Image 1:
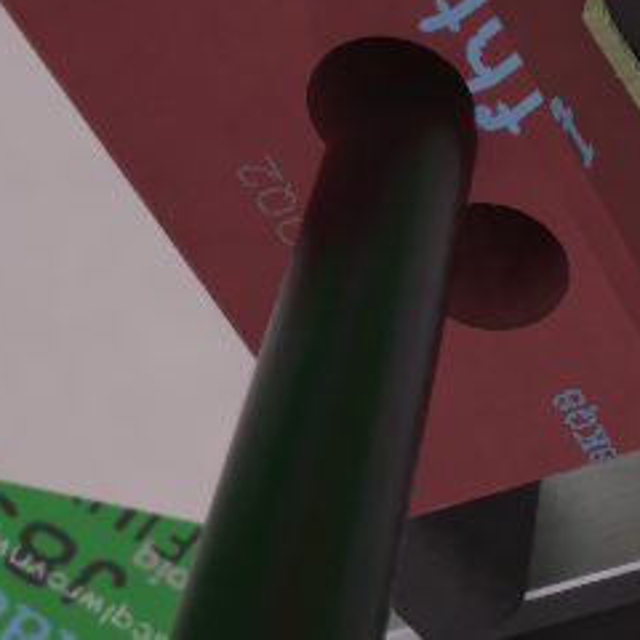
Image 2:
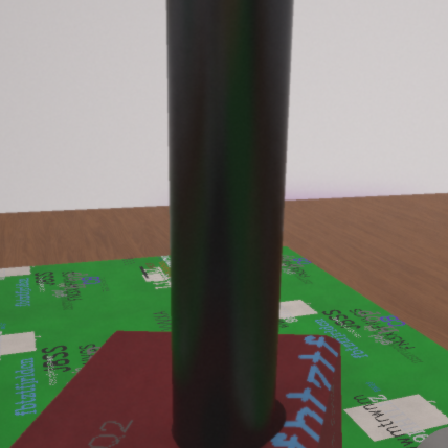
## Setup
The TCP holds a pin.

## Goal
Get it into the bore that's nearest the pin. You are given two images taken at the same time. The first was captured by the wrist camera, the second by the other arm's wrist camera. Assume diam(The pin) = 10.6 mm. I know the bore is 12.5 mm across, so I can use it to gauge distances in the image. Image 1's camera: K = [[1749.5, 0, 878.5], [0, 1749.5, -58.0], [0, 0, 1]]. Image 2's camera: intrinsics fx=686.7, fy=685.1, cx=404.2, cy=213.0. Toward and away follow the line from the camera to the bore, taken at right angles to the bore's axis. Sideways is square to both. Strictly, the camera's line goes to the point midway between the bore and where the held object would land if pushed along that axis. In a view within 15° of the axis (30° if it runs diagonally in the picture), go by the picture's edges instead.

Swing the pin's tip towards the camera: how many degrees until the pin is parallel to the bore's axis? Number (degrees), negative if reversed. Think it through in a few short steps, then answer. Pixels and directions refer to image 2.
If it were straight, the pin would be seen about 56° from end-on
It's seen about 52° from end-on
Its rear end leans 56 - 52 = 4° closer to the camera, so its tip points farther from the camera
=> 4

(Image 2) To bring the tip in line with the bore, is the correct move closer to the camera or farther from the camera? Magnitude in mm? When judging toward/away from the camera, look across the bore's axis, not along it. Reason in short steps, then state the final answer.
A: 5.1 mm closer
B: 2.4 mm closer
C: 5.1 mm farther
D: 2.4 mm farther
Image 2: tip at (224, 426), bore at (229, 420)
Image 1: tip at (405, 140), bore at (391, 108)
Let g be the gap along the axis, d the offset away from image 2's camera, and s the offset to the right in image 2
s ≈ -0.6 mm
In image 2 it looks -0.6 mm out along the axis: 0.84 g + 0.55 d = -0.6
In image 1 it looks 1.9 mm across the axis (right is positive): -0.91 d + 0.41 s = 1.9
Solving: g = 0.8 mm, d = -2.4 mm
=> D

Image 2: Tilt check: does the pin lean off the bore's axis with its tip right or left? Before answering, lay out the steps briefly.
Tip at (224, 426)
30 mm back along its center line: (228, 160)
If it were straight, that would be at (204, 154)
The difference has a component of 23.4 px right
At about 11.05 px/mm, that's 23.4 / 11.05 = 2.1 mm
Its rear end leans asin(2.1 / 30) = 4° that way, so its tip points left
=> Left
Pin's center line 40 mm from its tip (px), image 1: (297, 566)
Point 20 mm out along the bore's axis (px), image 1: (310, 281)
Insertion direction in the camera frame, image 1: [0.01, -0.46, 0.89]
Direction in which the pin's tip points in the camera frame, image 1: [-0.09, -0.47, 0.88]
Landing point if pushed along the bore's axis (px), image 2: (224, 433)
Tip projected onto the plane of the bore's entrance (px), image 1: (408, 134)

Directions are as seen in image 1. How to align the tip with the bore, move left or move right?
Left
